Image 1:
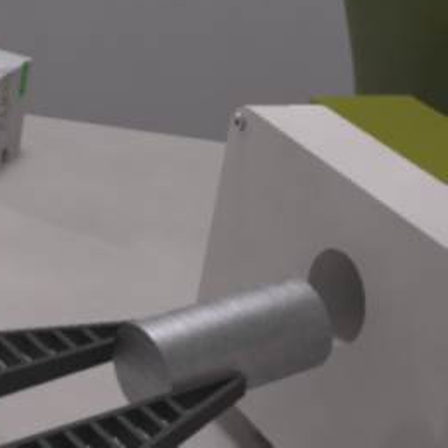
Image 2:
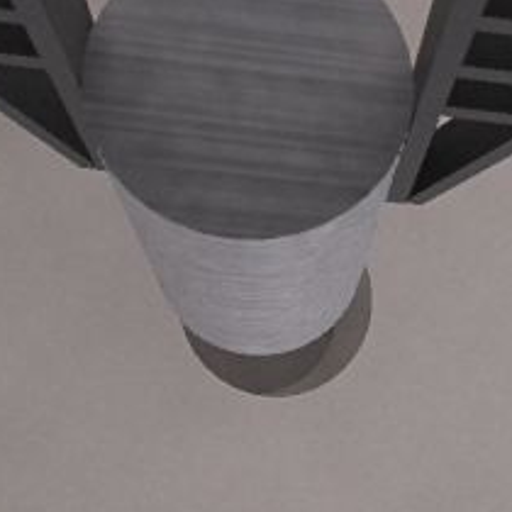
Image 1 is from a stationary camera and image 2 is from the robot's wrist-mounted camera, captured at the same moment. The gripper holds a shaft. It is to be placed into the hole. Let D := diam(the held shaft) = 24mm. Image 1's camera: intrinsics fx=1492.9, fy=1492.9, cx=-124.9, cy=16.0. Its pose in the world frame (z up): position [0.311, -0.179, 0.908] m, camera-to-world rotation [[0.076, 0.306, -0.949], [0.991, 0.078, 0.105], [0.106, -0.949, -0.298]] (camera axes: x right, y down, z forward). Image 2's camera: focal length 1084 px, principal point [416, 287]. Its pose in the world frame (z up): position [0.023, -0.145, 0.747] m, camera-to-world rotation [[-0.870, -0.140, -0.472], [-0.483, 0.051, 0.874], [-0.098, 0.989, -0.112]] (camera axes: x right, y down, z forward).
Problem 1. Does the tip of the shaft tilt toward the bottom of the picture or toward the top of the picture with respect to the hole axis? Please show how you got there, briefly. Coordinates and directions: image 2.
Tip at [260, 254]
30 mm back along its center line: [255, 170]
If it were straight, that would be at [305, 217]
The difference has a component of 46.2 px toward the top of the picture
At about 10.94 px/mm, that's 46.2 / 10.94 = 4.2 mm
Its rear end leans asin(4.2 / 30) = 8° that way, so its tip points toward the bottom of the picture
So: down
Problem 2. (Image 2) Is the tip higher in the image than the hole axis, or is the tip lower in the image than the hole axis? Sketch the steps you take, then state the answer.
Tip at [260, 254], hole at [277, 299]
Gap along the axis ≈ 13.0 mm
Pushed straight in, it lands at [246, 265]
Its miss has a component of 33.4 px toward the top of the picture
Scale that way ≈ 7.73 px/mm
Offset = 33.4 / 7.73 = 4.3 mm
So: higher
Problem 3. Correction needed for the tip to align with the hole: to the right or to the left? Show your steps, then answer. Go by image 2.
Tip at [260, 254], hole at [277, 299]
Gap along the axis ≈ 13.0 mm
Pushed straight in, it lands at [246, 265]
Its miss has a component of 31.9 px to the left
Scale that way ≈ 7.77 px/mm
Offset = 31.9 / 7.77 = 4.1 mm
So: right
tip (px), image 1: [299, 321]
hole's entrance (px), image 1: [335, 296]
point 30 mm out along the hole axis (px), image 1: [235, 303]
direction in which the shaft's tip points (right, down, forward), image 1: [0.89, -0.16, 0.42]
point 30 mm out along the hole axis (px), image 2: [322, 278]
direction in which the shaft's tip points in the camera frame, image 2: [-0.13, 0.22, 0.97]
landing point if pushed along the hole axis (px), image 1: [342, 318]
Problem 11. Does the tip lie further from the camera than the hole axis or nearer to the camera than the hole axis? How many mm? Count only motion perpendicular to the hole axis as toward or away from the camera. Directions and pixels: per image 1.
1.9 mm nearer
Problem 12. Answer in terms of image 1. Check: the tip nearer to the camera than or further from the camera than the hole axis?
nearer
